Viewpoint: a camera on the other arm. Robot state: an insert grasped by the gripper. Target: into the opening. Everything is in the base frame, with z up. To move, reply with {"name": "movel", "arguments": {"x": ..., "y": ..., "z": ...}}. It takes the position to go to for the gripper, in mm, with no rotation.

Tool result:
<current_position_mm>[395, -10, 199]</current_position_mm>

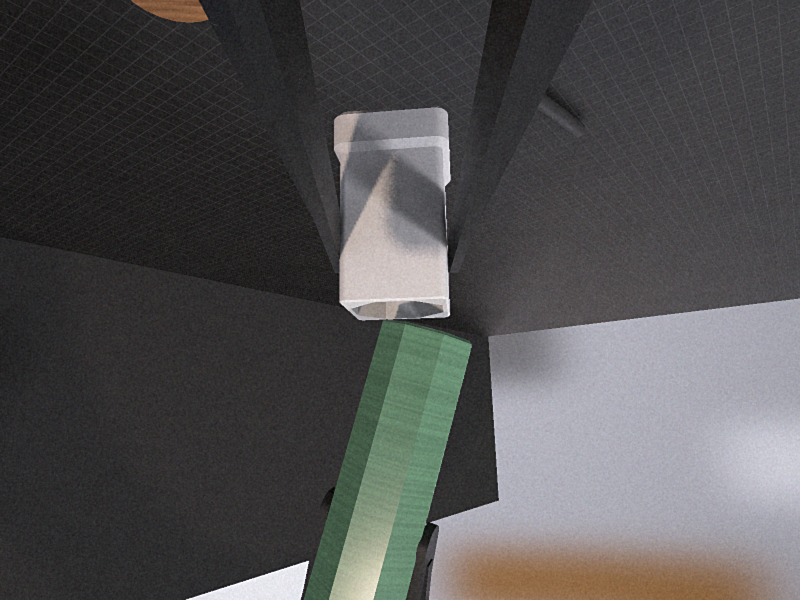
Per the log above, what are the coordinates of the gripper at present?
[395, -10, 199]
